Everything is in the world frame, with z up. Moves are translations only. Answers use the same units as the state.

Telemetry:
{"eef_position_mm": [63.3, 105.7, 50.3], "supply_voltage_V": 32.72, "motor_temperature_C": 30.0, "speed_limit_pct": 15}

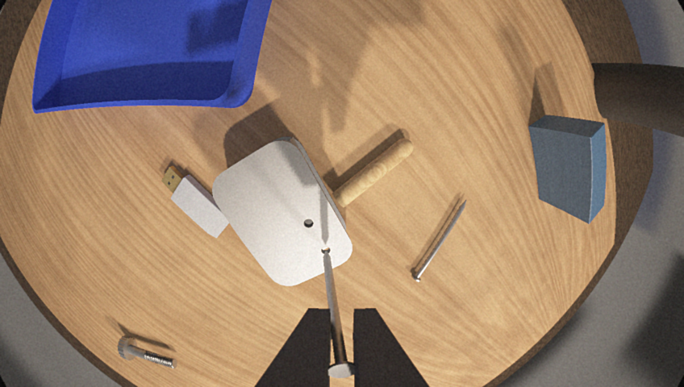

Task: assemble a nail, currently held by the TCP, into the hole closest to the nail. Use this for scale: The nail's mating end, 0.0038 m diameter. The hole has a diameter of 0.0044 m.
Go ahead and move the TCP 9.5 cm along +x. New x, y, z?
[158.3, 105.7, 50.3]

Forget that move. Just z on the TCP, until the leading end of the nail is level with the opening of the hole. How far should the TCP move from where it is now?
[0.0, 0.0, -3.1]
